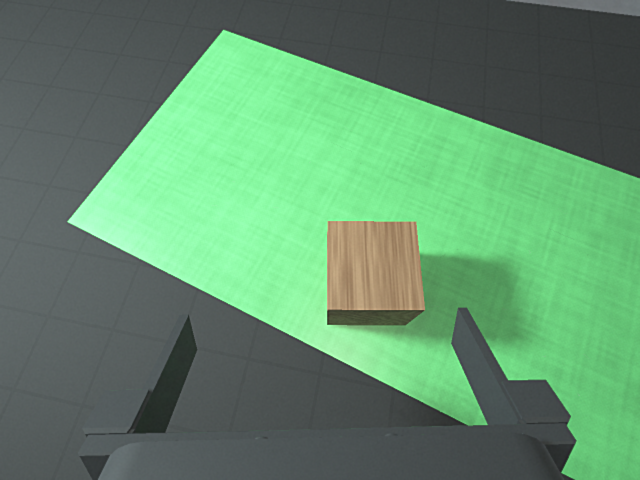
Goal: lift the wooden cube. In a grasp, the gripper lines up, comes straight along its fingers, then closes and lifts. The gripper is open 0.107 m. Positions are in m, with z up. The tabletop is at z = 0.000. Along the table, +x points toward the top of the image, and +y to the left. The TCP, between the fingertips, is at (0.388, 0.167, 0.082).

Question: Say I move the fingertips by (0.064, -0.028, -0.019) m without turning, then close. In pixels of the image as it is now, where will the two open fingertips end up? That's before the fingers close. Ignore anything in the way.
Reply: (274, 212) and (478, 206)

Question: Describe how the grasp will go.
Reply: The fingers miss it, and close on air.

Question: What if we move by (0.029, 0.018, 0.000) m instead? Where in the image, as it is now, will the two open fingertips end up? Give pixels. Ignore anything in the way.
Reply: (161, 263) and (403, 257)

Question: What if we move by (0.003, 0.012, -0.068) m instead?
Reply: (211, 341) and (394, 337)

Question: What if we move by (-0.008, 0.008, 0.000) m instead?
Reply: (171, 350) and (435, 343)

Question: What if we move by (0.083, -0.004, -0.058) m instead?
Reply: (246, 212) and (413, 207)
